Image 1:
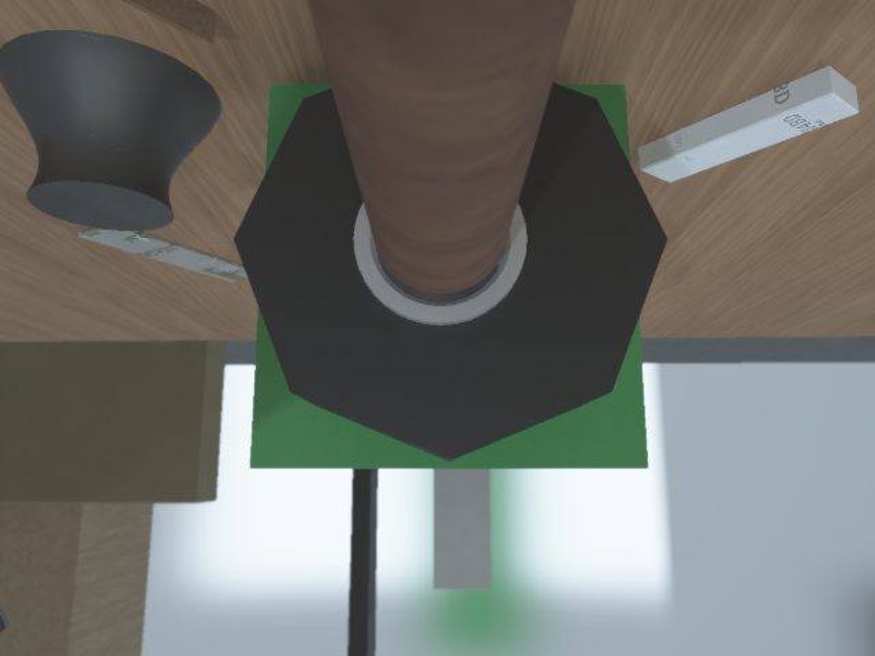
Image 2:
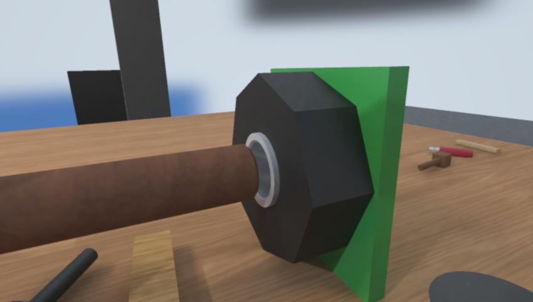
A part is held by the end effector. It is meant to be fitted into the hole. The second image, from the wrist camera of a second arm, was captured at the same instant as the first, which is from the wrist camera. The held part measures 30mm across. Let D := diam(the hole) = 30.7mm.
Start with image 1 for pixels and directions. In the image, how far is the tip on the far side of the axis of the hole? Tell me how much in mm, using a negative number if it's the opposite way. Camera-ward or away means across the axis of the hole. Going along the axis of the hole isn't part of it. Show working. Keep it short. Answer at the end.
Image 1: tip at [440, 232], hole at [440, 237]
Image 2: tip at [249, 171], hole at [257, 170]
Let g be the gap along the axis, d the offset away from image 1's camera, and s the offset to the right in image 1
s ≈ 0.0 mm
In image 1 it looks 1.3 mm out along the axis: 0.33 g + 0.94 d = 1.3
In image 2 it looks 4.4 mm out along the axis: 0.93 g + 0.13 d + 0.33 s = 4.4
Solving: g = 4.8 mm, d = -0.3 mm
Answer: -0.3
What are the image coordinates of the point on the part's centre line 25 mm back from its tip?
[440, 187]
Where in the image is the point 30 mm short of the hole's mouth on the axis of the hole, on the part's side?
[440, 185]
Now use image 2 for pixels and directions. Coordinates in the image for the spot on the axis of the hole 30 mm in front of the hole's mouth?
[202, 179]
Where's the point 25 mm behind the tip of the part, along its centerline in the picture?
[203, 179]
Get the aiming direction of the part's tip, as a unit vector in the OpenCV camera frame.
[0.91, -0.14, 0.39]
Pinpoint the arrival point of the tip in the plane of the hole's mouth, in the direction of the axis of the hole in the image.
[257, 169]
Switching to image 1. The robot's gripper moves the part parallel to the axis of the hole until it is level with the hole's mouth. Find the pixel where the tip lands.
[440, 239]
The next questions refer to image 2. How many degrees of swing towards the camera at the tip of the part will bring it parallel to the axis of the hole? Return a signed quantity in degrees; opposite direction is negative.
0
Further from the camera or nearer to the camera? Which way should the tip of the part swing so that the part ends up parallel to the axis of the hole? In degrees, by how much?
0 degrees
